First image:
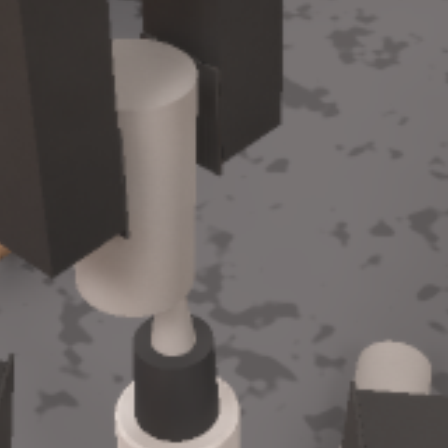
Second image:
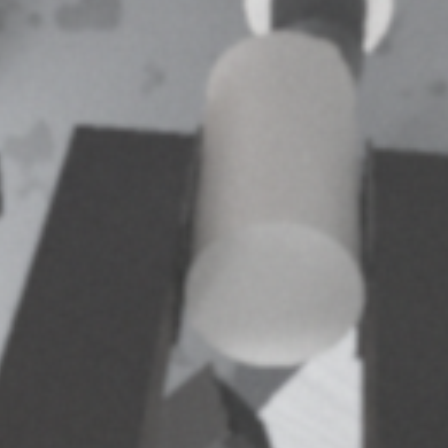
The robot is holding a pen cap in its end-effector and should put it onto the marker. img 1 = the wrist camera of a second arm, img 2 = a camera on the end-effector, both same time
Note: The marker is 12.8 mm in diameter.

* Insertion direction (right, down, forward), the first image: [0.01, 0.82, 0.58]
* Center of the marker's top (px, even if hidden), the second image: (313, 104)

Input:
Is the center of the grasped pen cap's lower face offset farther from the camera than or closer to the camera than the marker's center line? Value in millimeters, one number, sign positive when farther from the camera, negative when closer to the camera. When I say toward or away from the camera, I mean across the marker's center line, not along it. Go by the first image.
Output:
0
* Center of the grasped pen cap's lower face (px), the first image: (135, 277)
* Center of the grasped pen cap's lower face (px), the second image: (281, 93)
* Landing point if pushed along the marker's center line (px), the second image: (282, 79)
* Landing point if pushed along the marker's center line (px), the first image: (136, 294)
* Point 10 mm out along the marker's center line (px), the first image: (167, 235)
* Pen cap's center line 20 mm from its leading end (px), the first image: (132, 162)
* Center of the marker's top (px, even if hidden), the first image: (170, 290)

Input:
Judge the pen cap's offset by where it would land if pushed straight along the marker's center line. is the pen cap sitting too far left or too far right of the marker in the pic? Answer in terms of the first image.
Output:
too far left
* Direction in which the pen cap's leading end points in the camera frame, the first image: [-0.03, 0.82, 0.57]
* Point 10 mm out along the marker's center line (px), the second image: (310, 153)

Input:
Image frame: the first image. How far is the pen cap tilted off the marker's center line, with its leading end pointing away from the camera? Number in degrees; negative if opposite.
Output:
0

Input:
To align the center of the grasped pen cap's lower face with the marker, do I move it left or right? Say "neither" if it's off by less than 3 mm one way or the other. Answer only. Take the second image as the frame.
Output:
Right
